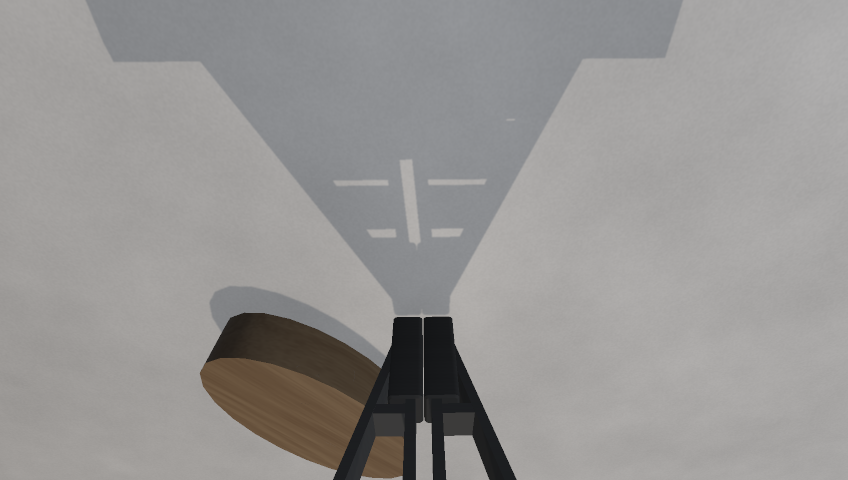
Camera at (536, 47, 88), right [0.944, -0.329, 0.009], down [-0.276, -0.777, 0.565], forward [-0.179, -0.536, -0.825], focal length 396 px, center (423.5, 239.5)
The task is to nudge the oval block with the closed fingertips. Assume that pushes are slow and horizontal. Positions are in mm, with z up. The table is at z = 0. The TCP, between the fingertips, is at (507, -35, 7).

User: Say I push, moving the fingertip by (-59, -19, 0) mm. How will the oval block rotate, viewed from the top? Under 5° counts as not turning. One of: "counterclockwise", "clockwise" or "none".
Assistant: counterclockwise

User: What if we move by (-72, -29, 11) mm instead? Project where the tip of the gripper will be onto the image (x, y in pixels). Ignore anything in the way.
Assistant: (253, 459)
